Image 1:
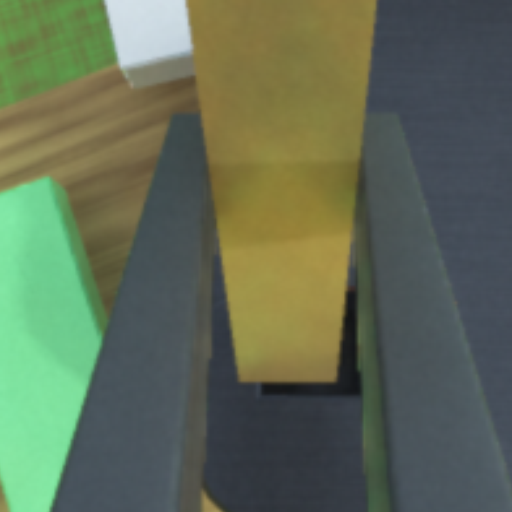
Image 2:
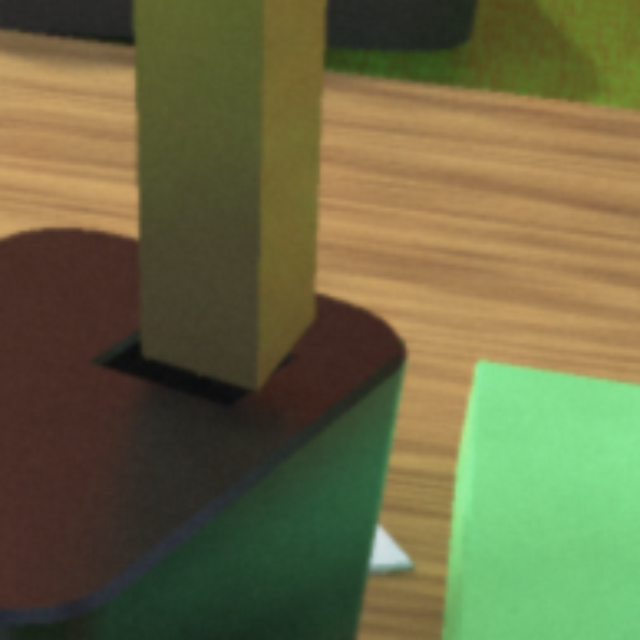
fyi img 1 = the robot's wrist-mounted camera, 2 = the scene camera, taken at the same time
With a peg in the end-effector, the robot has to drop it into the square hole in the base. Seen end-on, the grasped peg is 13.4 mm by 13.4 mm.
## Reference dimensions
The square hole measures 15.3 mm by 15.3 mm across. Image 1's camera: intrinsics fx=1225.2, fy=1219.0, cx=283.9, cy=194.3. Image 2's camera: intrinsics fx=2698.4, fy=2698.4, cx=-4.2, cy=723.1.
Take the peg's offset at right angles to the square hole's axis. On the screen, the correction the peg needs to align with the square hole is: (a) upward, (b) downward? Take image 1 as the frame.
(b) downward
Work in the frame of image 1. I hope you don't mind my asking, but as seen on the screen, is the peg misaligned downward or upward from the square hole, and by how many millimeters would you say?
Upward, 1 mm
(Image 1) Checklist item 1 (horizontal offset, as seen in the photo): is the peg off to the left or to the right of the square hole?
Left
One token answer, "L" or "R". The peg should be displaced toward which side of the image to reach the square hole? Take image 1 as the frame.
R
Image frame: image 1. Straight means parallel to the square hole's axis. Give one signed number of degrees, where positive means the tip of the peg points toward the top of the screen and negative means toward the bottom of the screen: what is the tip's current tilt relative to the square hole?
-16
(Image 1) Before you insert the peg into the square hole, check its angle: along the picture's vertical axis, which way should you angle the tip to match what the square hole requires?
Up
